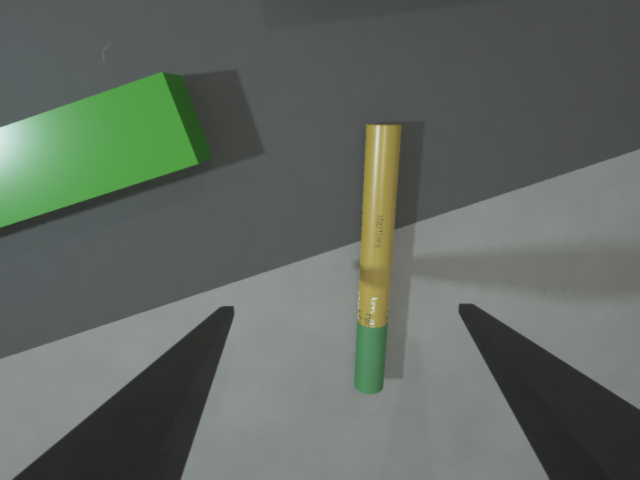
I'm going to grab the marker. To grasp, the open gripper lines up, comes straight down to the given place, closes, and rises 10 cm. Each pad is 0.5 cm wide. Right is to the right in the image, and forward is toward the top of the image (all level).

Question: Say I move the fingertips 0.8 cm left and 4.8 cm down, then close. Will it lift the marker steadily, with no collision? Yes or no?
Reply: Yes
